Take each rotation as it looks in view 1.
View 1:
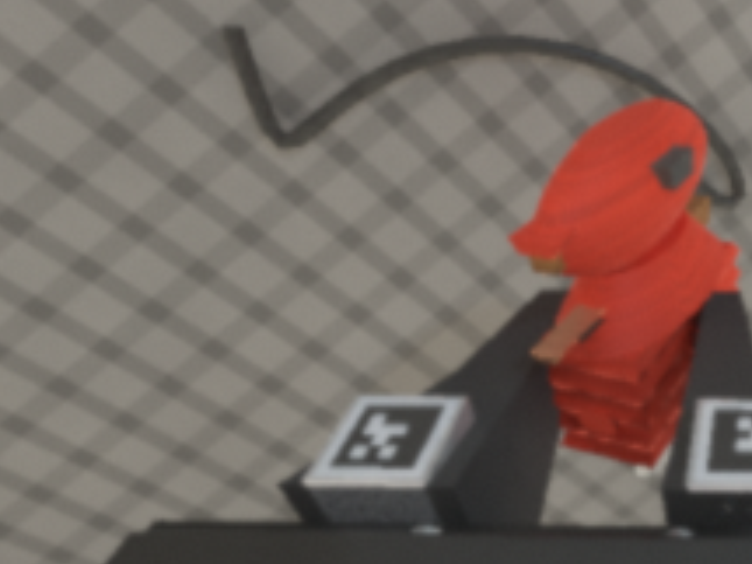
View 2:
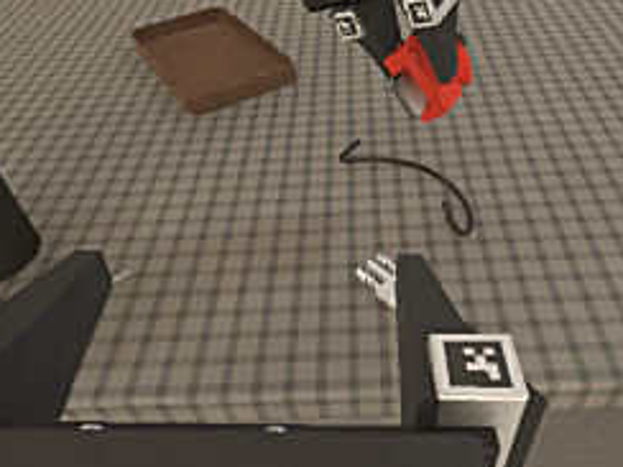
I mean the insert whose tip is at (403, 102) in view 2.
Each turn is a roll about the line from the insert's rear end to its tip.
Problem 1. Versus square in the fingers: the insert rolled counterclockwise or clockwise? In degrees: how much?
Clockwise, 18.7°
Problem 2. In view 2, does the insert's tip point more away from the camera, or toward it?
Toward
